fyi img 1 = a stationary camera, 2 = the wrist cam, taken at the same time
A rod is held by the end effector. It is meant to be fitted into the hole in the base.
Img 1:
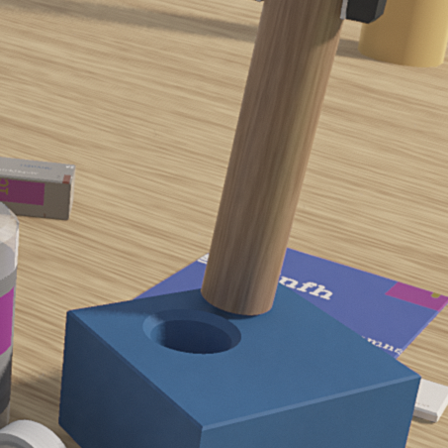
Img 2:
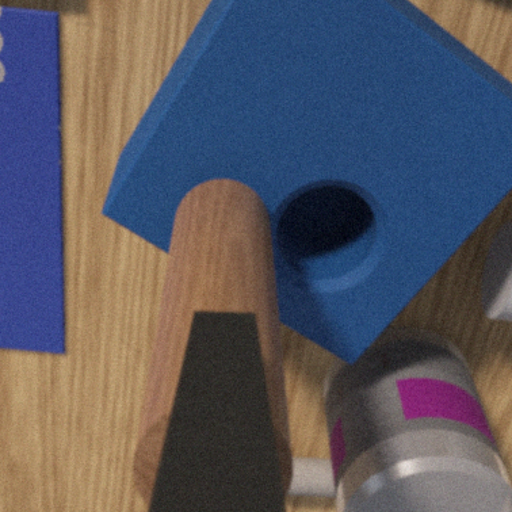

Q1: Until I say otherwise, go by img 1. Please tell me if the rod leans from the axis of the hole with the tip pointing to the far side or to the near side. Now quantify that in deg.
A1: Far side, 2 degrees
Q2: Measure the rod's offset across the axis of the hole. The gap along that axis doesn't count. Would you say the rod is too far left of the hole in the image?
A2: No
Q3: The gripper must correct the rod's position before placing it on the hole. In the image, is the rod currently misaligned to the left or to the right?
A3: To the right
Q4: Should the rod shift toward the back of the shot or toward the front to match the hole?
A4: Toward the front
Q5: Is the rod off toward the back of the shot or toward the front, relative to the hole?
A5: Toward the back
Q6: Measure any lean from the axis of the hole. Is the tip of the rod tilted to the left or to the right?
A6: The tip is tilted to the left.
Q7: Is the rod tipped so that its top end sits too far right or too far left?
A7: right
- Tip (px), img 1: [236, 296]
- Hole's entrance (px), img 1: [192, 330]
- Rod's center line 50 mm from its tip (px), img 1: [281, 104]
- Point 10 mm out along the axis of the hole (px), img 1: [197, 292]
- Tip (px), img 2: [222, 227]
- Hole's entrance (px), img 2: [327, 238]
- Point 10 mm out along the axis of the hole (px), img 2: [331, 261]
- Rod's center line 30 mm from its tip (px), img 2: [219, 290]
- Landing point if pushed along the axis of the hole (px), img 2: [222, 222]
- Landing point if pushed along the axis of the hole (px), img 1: [235, 304]
